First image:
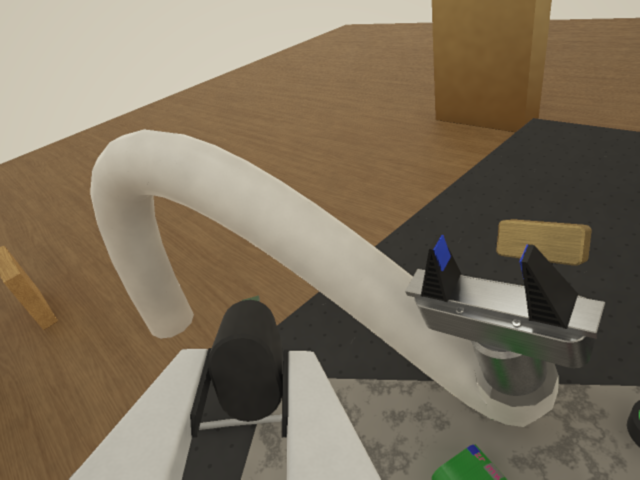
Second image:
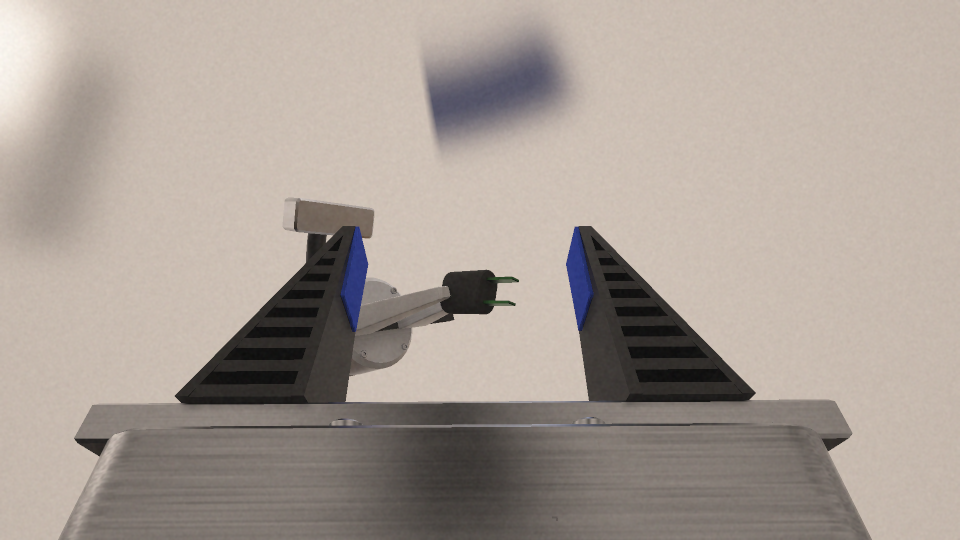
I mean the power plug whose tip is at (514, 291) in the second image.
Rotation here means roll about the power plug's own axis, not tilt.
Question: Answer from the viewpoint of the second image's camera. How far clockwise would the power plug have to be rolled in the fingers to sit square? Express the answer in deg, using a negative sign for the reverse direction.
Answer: -18
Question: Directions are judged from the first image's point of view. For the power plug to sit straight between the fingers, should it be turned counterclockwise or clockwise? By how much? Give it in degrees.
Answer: Clockwise, 18°
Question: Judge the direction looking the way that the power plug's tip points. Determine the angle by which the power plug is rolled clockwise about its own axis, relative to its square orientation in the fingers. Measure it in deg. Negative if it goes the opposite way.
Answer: -18
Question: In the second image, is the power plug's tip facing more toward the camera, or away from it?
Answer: Toward
